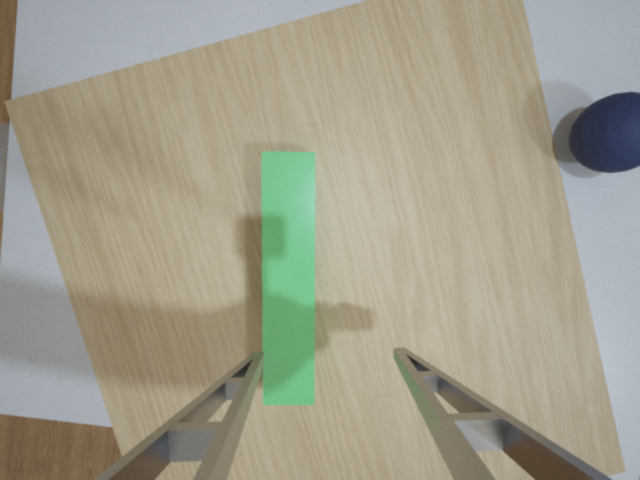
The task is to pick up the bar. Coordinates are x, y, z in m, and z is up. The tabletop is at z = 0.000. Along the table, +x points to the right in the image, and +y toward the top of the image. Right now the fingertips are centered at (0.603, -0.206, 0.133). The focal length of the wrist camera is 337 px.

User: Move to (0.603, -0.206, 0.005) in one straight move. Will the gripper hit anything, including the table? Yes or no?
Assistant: Yes

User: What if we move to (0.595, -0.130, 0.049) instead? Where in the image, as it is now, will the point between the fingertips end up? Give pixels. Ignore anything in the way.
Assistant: (312, 196)

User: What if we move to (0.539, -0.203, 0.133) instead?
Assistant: (186, 349)
